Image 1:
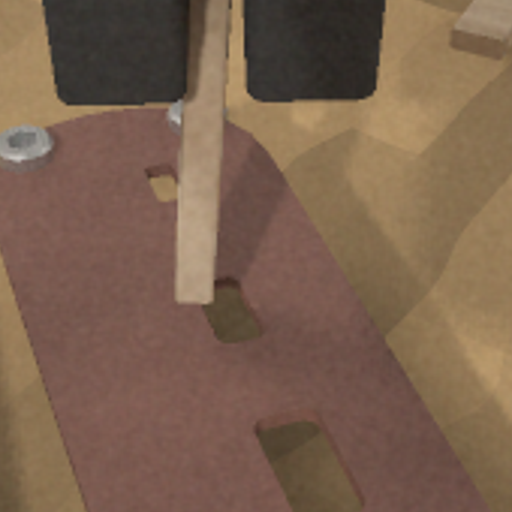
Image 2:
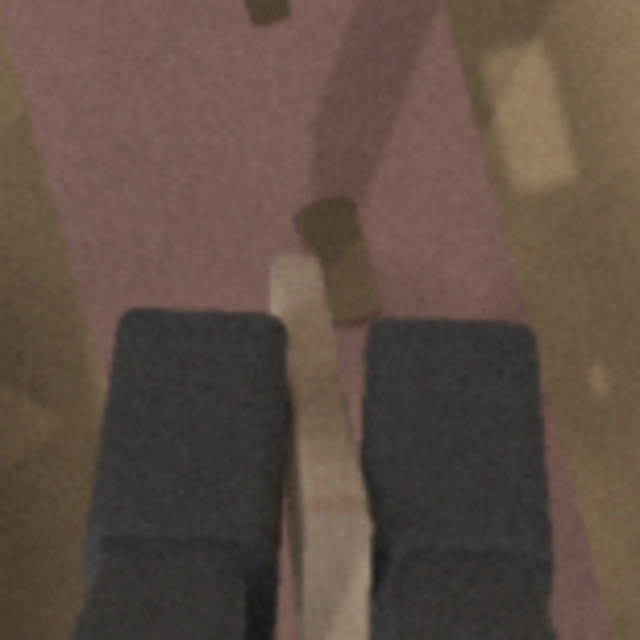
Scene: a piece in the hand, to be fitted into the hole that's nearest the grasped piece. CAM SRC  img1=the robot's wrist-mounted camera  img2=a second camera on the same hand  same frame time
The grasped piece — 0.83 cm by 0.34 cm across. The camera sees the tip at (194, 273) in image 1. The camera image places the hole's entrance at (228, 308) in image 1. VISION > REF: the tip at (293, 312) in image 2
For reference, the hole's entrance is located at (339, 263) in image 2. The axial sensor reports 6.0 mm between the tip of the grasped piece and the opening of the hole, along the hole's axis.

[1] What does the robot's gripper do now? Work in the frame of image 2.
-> Tilt the piece's tail end 3.7° to the left, pivoting on its tip. Twist it 17.1° anticlockwise, as seen from its tail end. Shift the piece 3 mm to the right and 2 mm toward the viewer. Then guide it straight in.
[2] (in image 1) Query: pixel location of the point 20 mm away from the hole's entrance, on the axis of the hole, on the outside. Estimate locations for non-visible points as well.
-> (226, 130)
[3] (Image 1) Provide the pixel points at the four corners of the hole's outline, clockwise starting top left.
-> (192, 283), (235, 273), (267, 334), (222, 344)
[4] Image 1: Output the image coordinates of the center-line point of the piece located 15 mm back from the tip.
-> (201, 135)
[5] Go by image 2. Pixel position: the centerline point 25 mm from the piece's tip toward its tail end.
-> (311, 430)
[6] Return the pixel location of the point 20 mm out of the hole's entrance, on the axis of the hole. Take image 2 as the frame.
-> (337, 344)
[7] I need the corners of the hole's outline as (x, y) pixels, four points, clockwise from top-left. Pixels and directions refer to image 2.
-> (293, 210), (351, 194), (385, 316), (327, 331)
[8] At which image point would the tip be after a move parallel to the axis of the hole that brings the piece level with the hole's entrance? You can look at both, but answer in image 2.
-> (295, 289)
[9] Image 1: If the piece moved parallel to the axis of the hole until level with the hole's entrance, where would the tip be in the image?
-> (195, 323)
